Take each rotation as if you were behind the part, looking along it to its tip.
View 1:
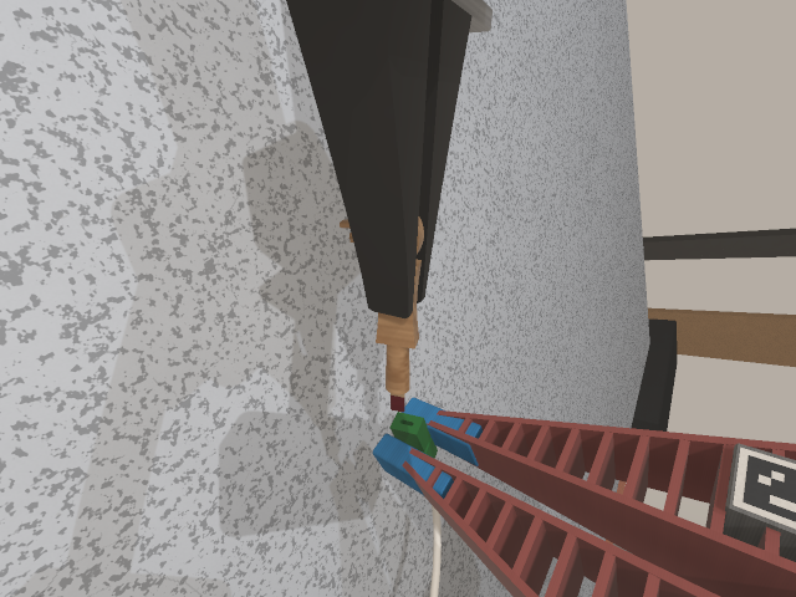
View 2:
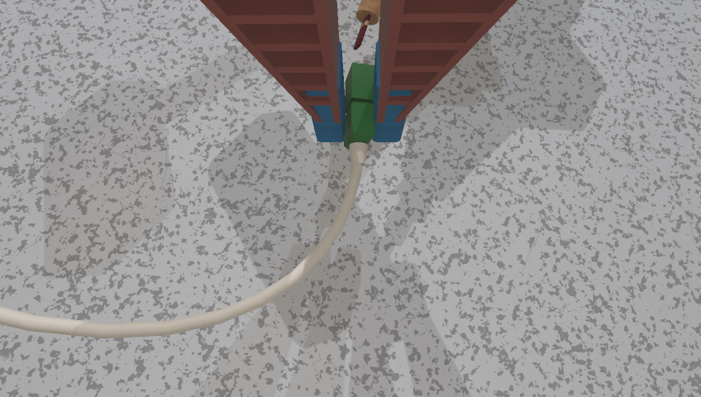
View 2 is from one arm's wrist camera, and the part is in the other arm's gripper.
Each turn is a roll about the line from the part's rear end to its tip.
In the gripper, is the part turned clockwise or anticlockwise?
anticlockwise
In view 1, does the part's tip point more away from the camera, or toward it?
away
